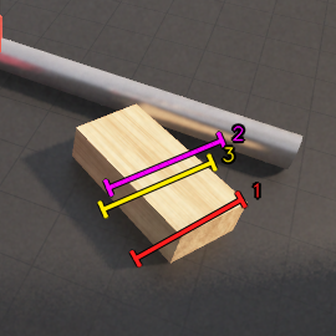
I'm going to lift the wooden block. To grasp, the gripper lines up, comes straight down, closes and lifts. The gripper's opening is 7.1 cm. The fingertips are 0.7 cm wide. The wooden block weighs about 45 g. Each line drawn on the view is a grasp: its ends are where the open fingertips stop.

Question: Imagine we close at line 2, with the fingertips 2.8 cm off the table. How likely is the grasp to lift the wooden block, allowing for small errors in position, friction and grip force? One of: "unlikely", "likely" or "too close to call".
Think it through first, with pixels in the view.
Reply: Open fingertips: (108, 187) and (221, 140)
Way in: clear.
Between the pads: nothing. They close 0.6 cm short of it.
Answer: unlikely
